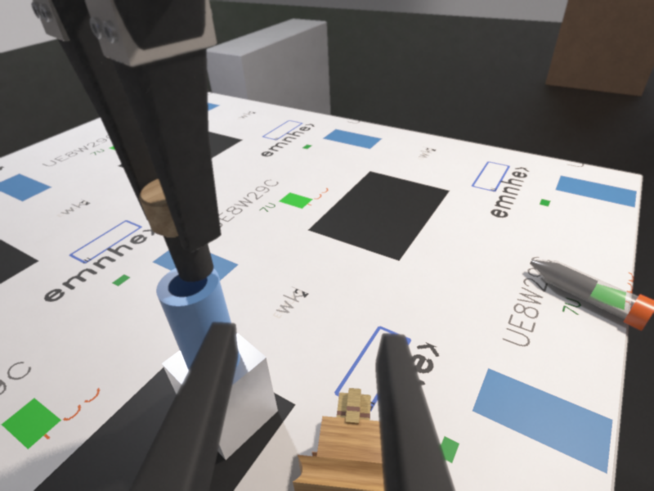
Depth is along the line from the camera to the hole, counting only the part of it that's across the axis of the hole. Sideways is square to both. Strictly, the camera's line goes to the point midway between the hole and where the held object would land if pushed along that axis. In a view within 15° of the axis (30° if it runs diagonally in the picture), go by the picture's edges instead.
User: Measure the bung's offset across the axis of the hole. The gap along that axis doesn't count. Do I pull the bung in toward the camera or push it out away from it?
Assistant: Pull it in toward the camera, 2.4 mm.

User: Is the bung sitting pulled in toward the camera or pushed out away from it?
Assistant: Pushed out away from the camera, 2.4 mm.

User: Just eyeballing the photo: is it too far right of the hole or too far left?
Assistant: It's too far right.

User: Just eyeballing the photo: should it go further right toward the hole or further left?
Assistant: It should go further left.

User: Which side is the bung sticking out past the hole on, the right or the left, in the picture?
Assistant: right
